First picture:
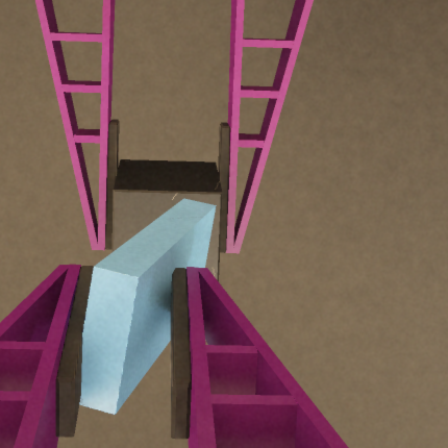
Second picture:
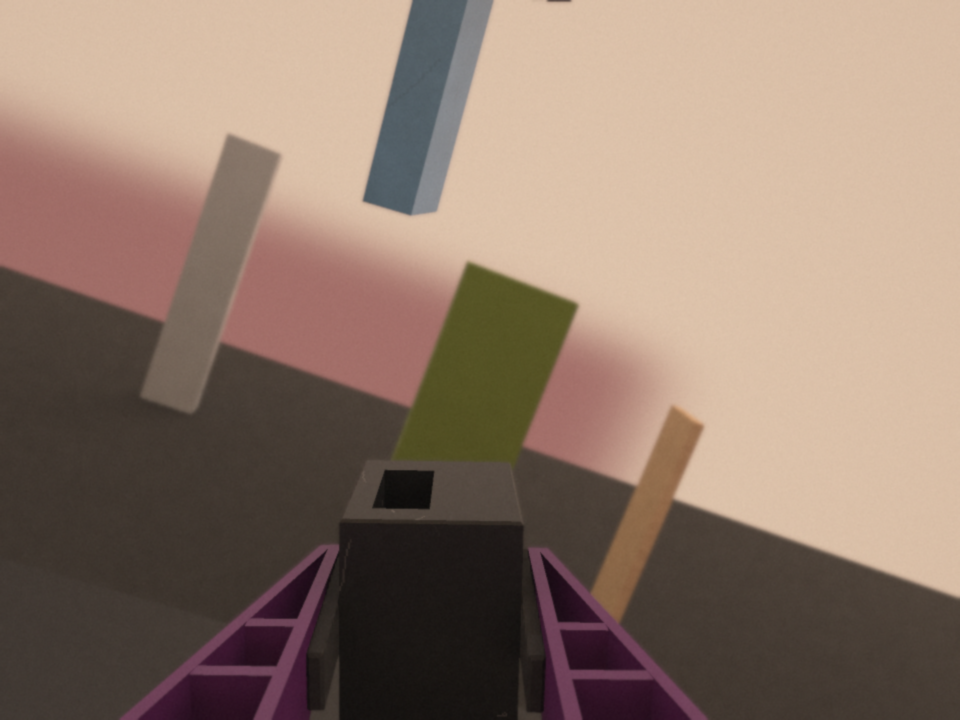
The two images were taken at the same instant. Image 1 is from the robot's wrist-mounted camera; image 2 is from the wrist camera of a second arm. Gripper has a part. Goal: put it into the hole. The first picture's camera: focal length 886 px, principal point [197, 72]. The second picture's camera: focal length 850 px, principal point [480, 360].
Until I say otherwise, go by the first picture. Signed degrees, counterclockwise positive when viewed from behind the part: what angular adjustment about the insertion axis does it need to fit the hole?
+7
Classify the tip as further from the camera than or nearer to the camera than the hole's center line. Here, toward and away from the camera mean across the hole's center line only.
Nearer
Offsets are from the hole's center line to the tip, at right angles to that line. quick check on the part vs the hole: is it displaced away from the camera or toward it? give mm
toward the camera, 17.0 mm
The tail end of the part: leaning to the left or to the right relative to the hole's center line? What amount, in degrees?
Left, 14°
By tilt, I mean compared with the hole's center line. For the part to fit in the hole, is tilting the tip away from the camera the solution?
No
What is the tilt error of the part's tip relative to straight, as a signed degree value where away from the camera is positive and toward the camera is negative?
+7°
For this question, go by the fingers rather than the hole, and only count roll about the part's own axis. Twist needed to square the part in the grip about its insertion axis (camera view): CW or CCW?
CCW
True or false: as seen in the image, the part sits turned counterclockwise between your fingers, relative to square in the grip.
False
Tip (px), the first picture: [191, 250]
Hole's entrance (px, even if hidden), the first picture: [185, 255]
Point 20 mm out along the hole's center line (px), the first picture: [186, 285]
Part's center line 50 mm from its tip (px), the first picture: [113, 331]
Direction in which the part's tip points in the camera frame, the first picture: [0.22, -0.04, 0.98]
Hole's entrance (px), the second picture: [405, 488]
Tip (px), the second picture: [402, 207]
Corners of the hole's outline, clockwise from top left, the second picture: [384, 469], [434, 470], [429, 509], [371, 508]
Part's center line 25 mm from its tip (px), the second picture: [450, 21]
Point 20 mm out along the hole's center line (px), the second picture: [406, 368]
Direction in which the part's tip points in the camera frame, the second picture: [-0.27, 0.94, 0.22]
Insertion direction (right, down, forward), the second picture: [-0.02, 0.99, 0.14]
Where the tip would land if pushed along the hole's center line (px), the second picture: [399, 522]
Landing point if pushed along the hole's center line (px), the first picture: [187, 189]
